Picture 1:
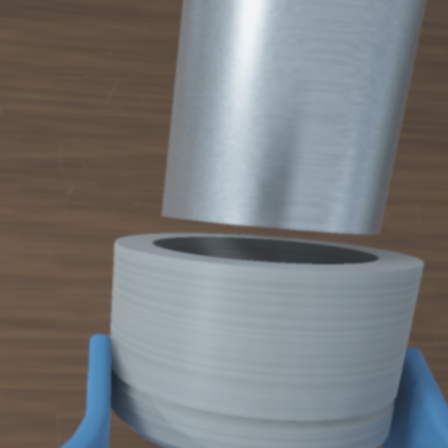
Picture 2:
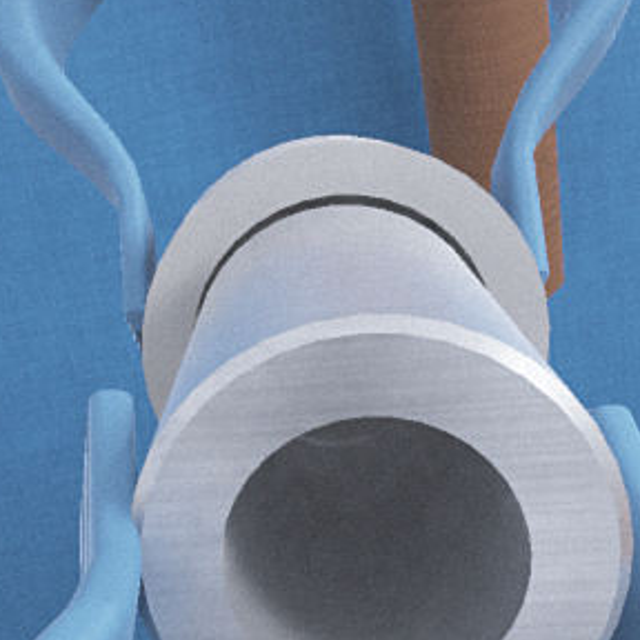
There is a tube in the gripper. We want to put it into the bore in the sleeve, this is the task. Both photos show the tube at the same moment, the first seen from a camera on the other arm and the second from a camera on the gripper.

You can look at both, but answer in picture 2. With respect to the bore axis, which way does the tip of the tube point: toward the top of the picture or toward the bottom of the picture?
up
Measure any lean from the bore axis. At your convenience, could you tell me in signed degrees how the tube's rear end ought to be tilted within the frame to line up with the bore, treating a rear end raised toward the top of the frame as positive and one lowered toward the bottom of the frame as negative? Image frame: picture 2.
+2°
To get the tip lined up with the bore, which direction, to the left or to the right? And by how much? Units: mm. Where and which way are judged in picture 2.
right, 0.3 mm
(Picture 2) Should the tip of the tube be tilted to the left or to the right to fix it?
The tip should be tilted to the left.
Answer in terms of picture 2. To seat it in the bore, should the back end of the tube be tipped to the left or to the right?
right
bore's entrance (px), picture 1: (261, 248)
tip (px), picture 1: (266, 224)
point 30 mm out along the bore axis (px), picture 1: (287, 35)
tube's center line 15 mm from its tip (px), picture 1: (281, 121)
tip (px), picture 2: (340, 351)
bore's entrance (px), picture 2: (341, 345)
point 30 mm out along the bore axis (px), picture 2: (362, 404)
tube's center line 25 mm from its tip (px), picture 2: (349, 410)
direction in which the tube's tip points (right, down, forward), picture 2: [0.15, -0.28, 0.95]
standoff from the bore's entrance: 3.7 mm
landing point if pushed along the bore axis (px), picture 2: (338, 345)
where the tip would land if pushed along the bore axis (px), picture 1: (263, 248)
